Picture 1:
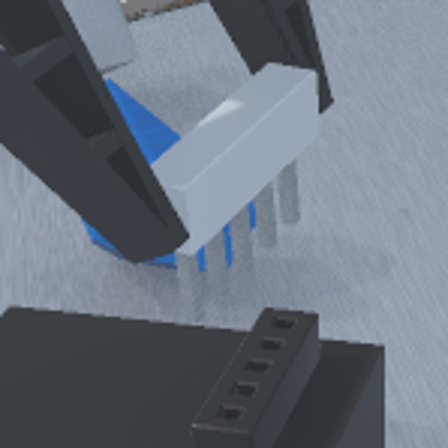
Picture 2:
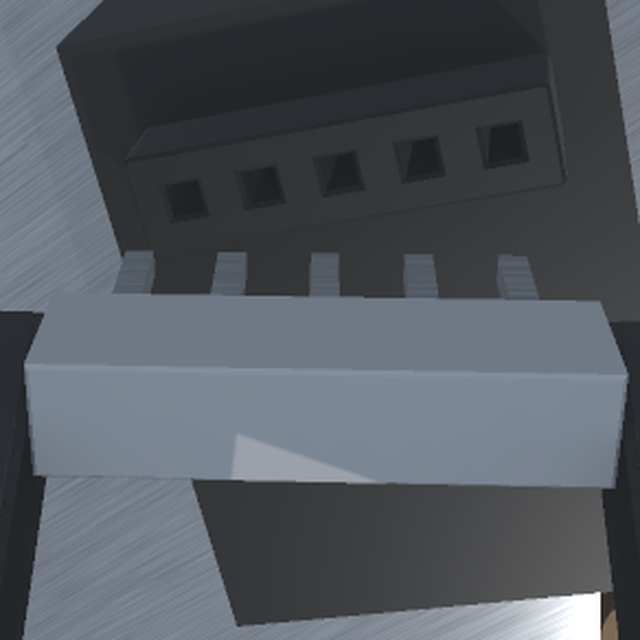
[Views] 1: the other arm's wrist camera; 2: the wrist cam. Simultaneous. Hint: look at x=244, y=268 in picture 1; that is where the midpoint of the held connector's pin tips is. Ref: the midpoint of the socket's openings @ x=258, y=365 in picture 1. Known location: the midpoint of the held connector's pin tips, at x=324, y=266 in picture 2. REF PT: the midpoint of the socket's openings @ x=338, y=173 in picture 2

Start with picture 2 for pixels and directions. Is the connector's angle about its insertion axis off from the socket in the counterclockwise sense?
No.
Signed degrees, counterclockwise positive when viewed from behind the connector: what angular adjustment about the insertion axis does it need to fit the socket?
+14
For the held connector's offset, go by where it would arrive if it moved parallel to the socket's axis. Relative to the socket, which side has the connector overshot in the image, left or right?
Right
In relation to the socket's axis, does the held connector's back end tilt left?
No
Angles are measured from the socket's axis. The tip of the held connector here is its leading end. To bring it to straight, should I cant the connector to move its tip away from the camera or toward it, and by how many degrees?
Tip toward the camera, 3°
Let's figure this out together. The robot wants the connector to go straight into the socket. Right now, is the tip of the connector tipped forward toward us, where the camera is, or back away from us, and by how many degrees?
Back away from us, 3 degrees.
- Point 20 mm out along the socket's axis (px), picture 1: x=253, y=261
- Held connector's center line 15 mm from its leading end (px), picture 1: x=236, y=191
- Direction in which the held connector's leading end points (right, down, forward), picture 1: [0.09, 0.81, 0.57]
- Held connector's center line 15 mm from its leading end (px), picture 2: x=323, y=344
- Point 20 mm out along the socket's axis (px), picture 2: x=310, y=258
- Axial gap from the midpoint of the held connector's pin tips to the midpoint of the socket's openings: 19.0 mm
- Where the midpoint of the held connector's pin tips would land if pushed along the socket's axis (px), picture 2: x=349, y=184
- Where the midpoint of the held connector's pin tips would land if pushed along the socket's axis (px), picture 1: x=249, y=366
